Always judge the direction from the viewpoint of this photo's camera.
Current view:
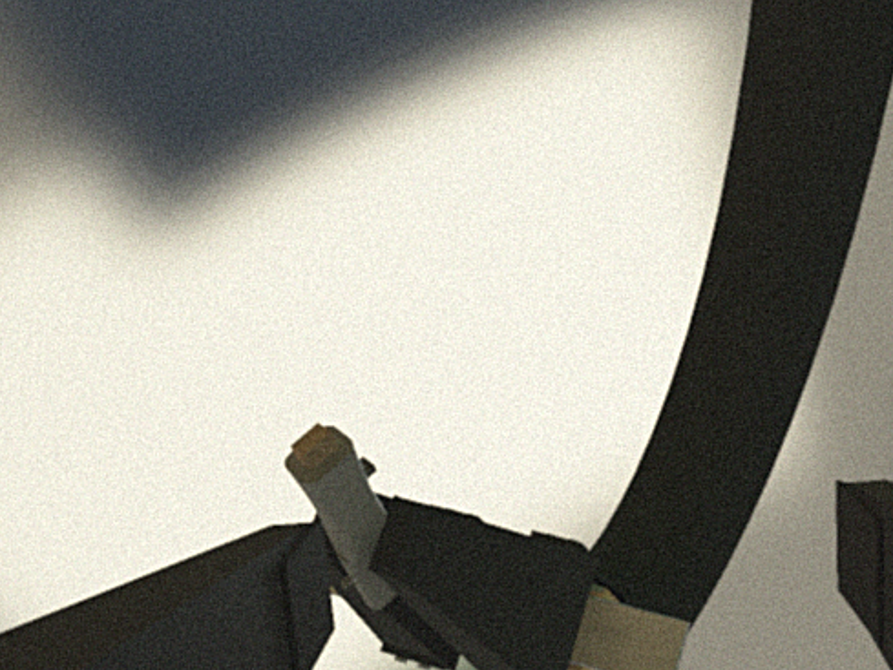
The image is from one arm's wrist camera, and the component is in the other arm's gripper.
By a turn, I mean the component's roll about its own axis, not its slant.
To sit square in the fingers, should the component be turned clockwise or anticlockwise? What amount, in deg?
anticlockwise, 22 degrees
